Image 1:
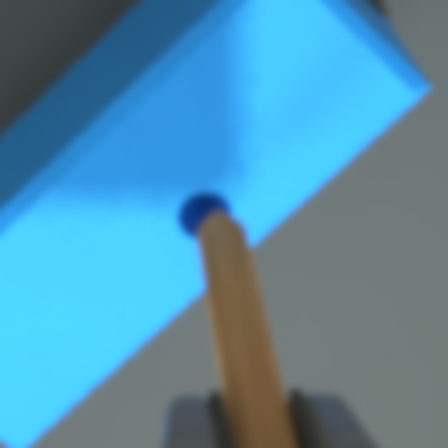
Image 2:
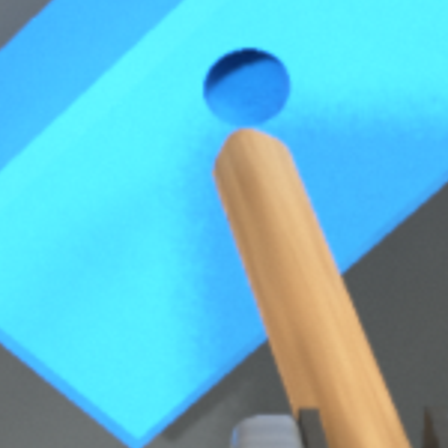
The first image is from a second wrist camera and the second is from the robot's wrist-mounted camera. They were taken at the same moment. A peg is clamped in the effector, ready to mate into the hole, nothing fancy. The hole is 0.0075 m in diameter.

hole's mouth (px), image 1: [205, 216]
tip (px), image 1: [219, 223]
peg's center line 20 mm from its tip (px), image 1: [234, 299]
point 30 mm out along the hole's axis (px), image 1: [239, 332]
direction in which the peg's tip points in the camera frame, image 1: [0.05, -0.42, 0.91]
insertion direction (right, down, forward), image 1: [-0.01, -0.42, 0.91]
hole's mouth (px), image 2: [246, 87]
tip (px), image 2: [244, 147]
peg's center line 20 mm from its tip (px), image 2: [289, 267]
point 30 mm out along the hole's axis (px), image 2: [295, 264]
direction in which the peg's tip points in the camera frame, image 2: [-0.06, -0.42, 0.91]
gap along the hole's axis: 6.4 mm
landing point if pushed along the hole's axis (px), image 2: [235, 112]
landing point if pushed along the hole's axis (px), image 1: [212, 201]

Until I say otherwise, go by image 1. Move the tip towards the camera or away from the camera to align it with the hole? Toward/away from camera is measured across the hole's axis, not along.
away

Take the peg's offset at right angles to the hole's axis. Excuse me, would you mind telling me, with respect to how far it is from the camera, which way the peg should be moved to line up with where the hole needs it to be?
Farther from the camera

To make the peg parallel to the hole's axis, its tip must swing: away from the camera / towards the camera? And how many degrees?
1° towards

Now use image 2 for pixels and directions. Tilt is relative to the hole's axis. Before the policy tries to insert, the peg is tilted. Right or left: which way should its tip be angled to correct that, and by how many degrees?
Right, 3 degrees
